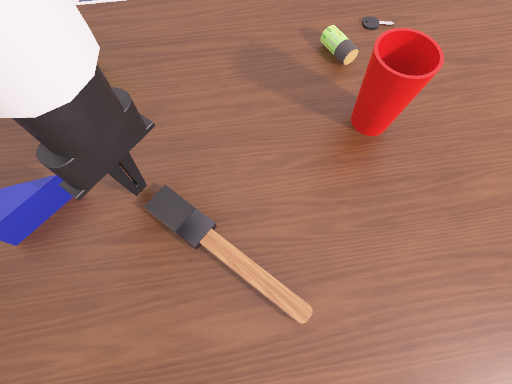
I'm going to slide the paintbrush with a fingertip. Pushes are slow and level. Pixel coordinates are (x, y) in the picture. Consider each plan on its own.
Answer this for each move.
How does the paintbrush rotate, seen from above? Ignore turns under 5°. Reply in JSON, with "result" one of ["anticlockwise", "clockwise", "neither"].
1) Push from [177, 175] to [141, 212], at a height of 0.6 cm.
{"result": "anticlockwise"}
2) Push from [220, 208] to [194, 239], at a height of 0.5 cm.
{"result": "anticlockwise"}
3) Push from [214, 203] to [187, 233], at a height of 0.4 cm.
{"result": "anticlockwise"}
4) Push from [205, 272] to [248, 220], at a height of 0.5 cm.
{"result": "anticlockwise"}
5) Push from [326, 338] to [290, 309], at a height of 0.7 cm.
{"result": "neither"}
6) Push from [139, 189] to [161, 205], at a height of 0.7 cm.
{"result": "neither"}
